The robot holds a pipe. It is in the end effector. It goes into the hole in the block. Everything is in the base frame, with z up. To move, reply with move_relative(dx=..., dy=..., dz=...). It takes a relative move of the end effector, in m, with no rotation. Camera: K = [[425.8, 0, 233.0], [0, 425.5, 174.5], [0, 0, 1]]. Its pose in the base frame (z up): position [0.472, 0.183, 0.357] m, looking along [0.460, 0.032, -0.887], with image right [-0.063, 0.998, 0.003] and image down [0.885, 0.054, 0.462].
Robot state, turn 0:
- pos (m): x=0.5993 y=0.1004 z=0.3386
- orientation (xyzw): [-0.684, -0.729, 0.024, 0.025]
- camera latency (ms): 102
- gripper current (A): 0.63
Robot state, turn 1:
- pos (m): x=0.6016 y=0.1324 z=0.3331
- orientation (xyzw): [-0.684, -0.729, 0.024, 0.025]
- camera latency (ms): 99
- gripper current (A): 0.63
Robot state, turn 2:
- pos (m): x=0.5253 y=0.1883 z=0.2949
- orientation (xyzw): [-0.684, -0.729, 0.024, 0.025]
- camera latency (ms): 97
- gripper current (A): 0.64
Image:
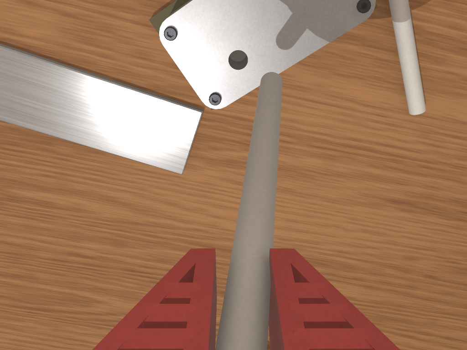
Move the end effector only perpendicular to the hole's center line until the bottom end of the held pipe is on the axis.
move_relative(dx=-0.0007, dy=-0.0116, dz=0.0000)

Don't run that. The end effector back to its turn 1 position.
move_relative(dx=0.0763, dy=-0.0559, dz=0.0382)
